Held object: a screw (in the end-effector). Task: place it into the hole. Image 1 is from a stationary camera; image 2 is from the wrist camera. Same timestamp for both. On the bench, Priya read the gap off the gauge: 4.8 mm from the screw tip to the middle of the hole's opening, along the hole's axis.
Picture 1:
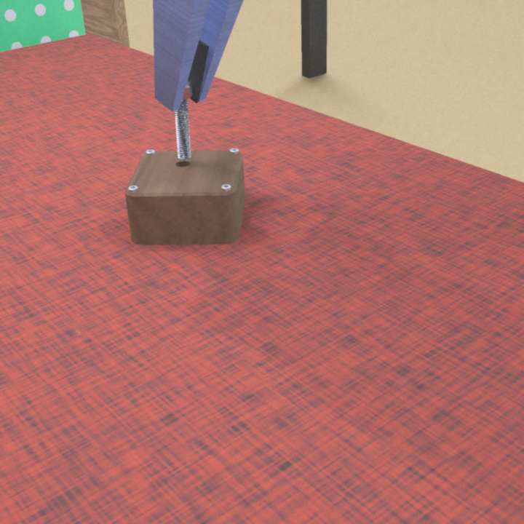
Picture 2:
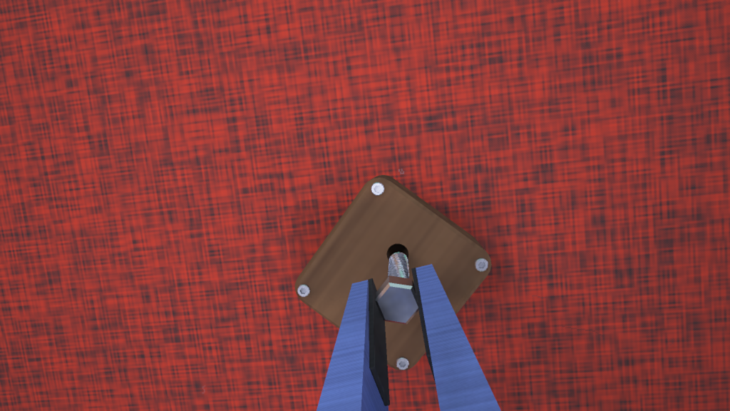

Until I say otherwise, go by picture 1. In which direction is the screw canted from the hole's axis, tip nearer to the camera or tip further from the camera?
Further

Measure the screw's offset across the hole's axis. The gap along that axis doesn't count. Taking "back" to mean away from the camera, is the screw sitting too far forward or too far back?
too far forward

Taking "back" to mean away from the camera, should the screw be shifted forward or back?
back

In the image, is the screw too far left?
No

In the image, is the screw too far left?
No
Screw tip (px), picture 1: [184, 157]
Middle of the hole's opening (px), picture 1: [182, 163]
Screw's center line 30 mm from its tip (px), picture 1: [181, 109]
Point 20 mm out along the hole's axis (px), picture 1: [179, 132]
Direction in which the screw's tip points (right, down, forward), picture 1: [0.00, 0.85, 0.53]
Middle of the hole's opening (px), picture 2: [397, 254]
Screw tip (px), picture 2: [398, 261]
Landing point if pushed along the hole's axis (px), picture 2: [399, 258]
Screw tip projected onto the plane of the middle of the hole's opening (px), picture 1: [185, 164]

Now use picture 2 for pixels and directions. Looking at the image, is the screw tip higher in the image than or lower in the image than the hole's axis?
Lower

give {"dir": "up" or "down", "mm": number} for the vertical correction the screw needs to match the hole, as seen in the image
{"dir": "up", "mm": 2}
